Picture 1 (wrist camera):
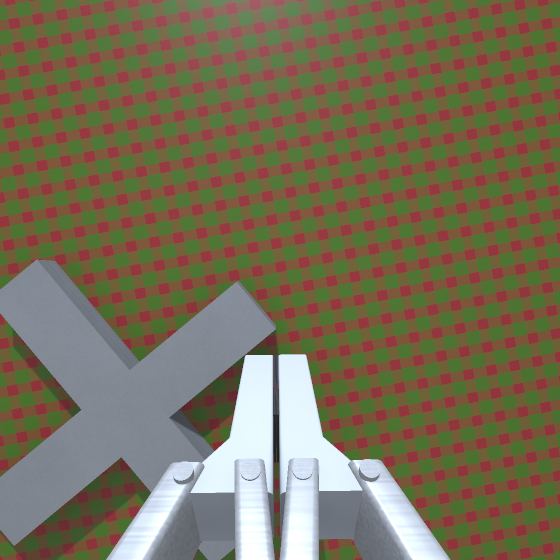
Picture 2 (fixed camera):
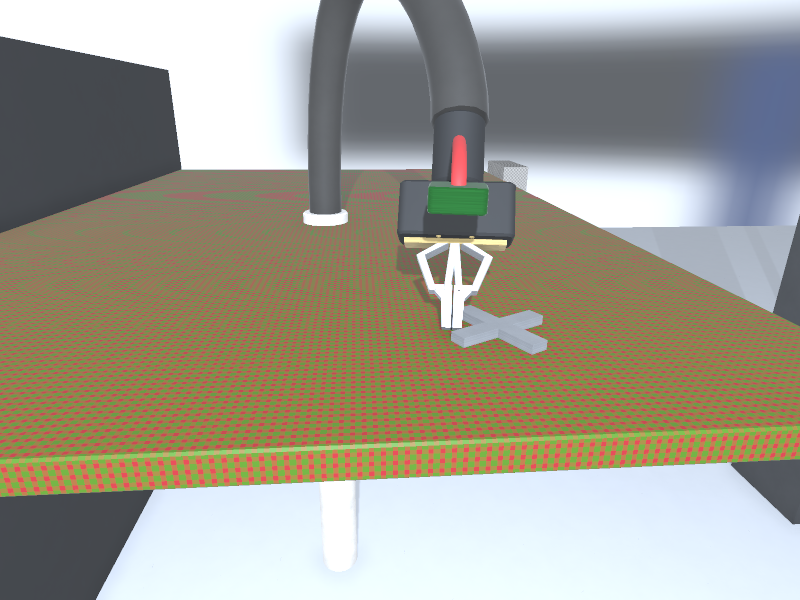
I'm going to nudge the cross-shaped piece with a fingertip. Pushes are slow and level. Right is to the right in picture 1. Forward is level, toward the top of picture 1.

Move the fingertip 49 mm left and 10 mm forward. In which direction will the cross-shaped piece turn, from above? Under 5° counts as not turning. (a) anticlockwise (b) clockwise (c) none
a

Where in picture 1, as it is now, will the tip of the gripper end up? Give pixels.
(129, 349)
